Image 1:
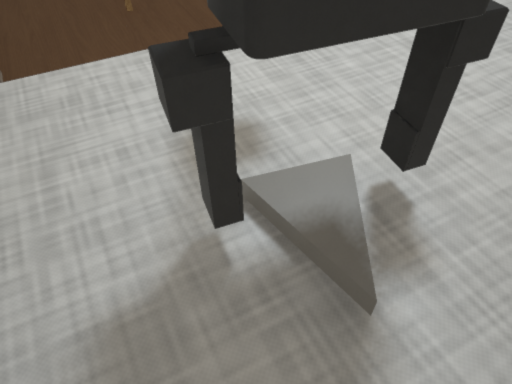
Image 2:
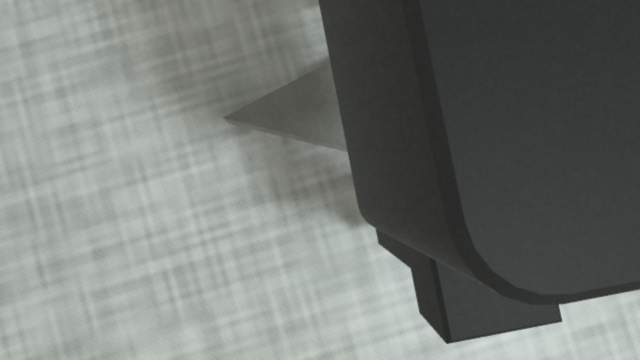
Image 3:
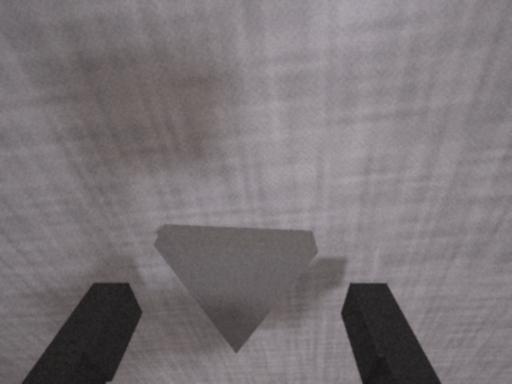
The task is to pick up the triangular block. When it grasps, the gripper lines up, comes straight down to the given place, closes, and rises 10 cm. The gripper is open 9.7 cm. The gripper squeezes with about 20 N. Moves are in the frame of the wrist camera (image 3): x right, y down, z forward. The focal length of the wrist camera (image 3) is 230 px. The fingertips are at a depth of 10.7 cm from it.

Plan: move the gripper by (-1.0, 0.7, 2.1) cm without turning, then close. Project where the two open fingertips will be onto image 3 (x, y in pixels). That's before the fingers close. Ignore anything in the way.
(137, 293) and (311, 293)

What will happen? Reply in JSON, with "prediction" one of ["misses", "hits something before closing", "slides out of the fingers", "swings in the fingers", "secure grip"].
{"prediction": "secure grip"}

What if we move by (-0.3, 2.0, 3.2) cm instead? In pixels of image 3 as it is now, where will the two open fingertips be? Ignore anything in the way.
(159, 307) and (319, 308)
